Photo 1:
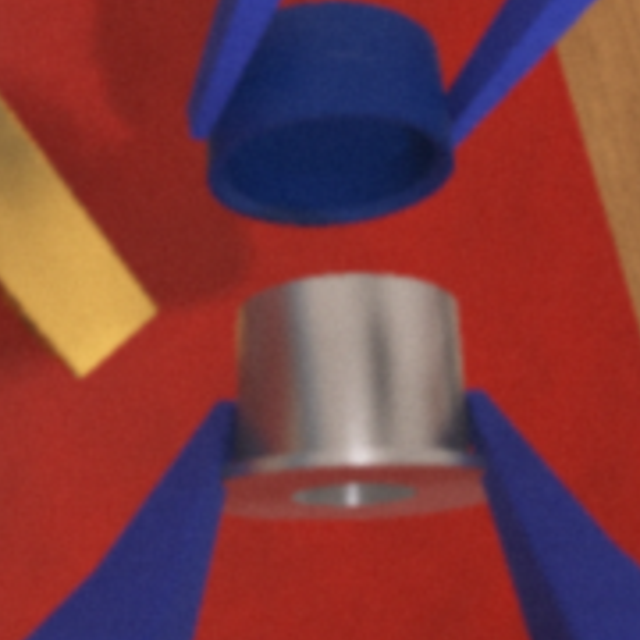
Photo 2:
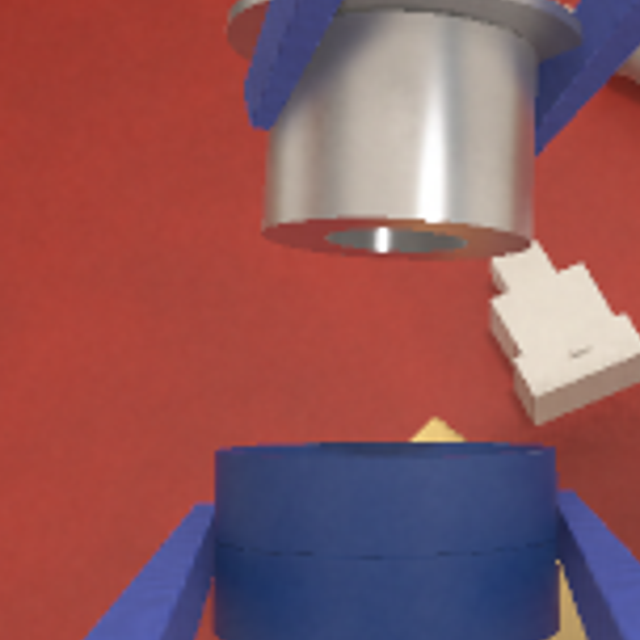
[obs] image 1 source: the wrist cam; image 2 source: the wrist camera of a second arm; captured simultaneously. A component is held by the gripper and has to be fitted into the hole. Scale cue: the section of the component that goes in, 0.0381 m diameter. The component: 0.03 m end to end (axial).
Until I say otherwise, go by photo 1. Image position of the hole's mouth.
(332, 176)
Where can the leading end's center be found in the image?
(347, 313)
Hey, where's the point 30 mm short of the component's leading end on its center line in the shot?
(354, 493)
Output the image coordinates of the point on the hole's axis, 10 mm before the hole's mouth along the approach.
(336, 223)
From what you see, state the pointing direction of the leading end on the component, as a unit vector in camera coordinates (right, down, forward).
[-0.04, -0.88, 0.47]
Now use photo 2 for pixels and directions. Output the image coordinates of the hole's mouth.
(386, 448)
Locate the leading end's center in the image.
(397, 241)
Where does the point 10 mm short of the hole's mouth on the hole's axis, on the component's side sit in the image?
(386, 376)
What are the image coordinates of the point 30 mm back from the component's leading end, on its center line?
(405, 37)
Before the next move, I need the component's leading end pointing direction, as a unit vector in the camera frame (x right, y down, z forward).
[-0.04, 0.99, -0.17]
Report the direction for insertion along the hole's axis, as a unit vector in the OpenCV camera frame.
[0.01, 0.99, -0.14]
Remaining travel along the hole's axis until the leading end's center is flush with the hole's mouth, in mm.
28.9 mm
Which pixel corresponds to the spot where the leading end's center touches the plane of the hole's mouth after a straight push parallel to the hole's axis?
(398, 449)
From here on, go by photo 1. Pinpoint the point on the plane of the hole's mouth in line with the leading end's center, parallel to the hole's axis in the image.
(333, 166)
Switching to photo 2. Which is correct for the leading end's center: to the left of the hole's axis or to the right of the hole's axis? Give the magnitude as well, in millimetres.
Right, 1.6 mm
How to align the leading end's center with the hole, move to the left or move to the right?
Left
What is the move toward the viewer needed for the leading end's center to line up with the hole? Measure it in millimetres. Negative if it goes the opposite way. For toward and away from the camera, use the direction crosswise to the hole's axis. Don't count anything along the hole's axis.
-3.6
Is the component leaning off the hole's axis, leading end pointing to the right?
No
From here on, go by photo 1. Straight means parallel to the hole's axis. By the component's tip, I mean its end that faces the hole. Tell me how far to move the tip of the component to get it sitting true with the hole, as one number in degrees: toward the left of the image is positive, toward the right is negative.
3°
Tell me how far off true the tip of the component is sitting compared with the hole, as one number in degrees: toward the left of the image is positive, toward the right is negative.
-3°
